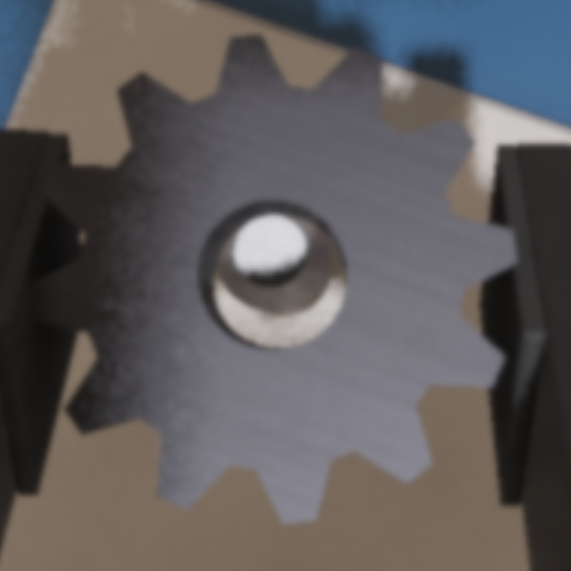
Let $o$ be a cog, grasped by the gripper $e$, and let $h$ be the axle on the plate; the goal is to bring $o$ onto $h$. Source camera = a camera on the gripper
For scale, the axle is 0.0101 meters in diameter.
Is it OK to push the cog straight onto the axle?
Not yet. Move the cog 1.0 mm left and 2.6 mm toward the top of the picture. Then guide it straight on.
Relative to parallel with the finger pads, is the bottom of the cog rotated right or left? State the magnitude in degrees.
0°
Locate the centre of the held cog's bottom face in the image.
(280, 281)
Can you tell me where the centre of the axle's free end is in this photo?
(271, 252)
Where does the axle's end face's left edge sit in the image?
(235, 252)
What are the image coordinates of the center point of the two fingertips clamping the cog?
(283, 221)
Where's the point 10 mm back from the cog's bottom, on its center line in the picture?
(274, 276)
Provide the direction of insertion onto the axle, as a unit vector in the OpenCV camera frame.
[-0.01, 0.10, 0.99]
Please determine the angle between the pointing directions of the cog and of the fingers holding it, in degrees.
42°
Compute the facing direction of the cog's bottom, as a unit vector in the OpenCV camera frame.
[-0.01, 0.10, 1.00]
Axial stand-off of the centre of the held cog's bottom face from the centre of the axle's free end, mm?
Hard to tell when looking along the axis: about 0 to 7 mm. A side view would settle it.
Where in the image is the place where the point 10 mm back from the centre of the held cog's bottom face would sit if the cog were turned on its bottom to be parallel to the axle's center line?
(274, 276)
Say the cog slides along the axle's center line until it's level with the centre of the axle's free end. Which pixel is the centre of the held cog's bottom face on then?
(282, 283)
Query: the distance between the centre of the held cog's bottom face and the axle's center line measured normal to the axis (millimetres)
2.8 mm
